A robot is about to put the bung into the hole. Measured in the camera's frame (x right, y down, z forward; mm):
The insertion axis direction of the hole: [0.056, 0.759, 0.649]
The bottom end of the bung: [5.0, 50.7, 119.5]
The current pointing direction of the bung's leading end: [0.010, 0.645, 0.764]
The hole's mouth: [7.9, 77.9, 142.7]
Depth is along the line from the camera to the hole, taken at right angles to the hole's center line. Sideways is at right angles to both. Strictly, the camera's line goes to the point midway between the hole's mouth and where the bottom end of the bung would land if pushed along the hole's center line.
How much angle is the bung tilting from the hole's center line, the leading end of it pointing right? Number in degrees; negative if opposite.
-2
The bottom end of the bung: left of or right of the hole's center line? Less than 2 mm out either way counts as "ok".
ok
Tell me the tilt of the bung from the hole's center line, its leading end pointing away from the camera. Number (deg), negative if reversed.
9
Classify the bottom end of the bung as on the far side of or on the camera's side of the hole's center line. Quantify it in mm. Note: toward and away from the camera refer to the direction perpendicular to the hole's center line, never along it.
Far side, 0.1 mm
